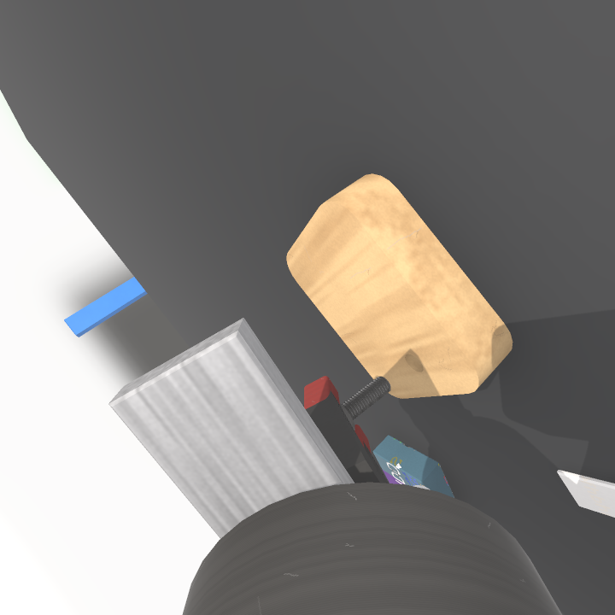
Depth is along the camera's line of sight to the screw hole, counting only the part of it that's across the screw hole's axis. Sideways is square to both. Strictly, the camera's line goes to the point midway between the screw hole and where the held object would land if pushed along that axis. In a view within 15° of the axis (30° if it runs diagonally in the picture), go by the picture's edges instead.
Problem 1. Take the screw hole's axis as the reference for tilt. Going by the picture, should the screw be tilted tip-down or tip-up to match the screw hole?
tip-up
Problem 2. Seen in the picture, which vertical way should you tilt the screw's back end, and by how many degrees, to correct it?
Down, 6°
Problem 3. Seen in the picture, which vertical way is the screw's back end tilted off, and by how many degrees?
Up, 6°
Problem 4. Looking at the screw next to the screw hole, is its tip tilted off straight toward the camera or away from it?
Its tip is tilted off away from the camera.
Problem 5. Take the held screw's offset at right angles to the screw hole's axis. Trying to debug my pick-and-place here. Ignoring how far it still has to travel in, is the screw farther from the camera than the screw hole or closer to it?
Farther
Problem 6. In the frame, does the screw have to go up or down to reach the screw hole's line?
It has to go down in the frame.
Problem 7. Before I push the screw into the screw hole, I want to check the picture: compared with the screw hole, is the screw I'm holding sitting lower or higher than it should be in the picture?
higher
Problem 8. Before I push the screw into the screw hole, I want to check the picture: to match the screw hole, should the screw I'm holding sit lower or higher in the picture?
lower
